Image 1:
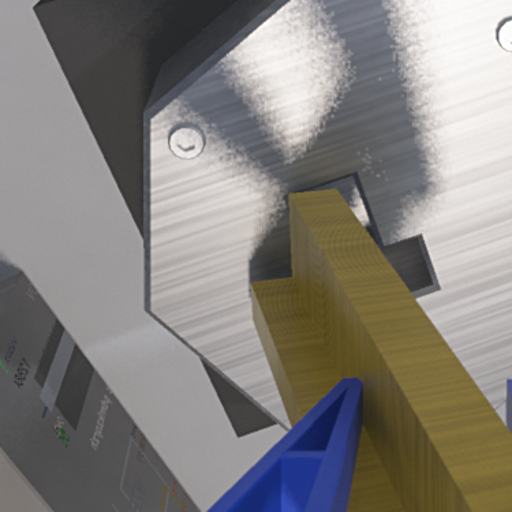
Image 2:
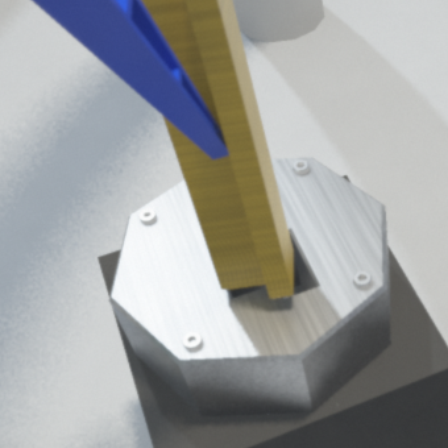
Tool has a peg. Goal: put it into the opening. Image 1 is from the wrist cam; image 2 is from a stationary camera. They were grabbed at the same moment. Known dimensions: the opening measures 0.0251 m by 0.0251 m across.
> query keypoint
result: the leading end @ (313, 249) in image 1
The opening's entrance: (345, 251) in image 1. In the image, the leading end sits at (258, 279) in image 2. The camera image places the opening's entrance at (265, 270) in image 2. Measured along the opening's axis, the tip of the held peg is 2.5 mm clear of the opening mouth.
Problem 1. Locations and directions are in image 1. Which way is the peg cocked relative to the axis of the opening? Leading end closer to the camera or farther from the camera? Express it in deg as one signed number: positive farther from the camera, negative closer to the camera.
2

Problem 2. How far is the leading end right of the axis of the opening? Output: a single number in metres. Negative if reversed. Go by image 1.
-0.005

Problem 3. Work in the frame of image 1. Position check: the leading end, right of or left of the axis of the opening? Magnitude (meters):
left, 0.005 m

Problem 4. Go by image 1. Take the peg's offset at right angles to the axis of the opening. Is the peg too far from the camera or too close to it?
Too close to the camera, by 2 mm.

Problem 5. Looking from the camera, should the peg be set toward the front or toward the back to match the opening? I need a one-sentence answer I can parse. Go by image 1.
It should be set toward the back.

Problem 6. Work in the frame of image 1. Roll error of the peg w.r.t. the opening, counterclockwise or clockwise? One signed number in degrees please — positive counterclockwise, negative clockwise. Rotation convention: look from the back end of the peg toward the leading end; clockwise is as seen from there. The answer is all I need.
-18
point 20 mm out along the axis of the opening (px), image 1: (353, 305)
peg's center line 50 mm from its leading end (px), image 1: (393, 391)
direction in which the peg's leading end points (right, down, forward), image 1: [-0.37, -0.31, 0.88]
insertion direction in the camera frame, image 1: [-0.20, -0.37, 0.91]
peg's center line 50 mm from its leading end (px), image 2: (217, 137)
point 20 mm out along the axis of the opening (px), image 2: (254, 226)
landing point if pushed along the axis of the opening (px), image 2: (259, 284)
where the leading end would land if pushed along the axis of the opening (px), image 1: (313, 243)

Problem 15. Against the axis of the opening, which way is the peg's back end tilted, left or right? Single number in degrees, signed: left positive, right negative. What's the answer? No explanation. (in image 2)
1

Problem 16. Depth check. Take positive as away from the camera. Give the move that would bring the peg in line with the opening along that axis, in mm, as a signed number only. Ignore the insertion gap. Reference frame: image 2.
+5

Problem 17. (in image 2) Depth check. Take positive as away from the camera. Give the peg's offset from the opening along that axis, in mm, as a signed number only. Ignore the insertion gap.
-5
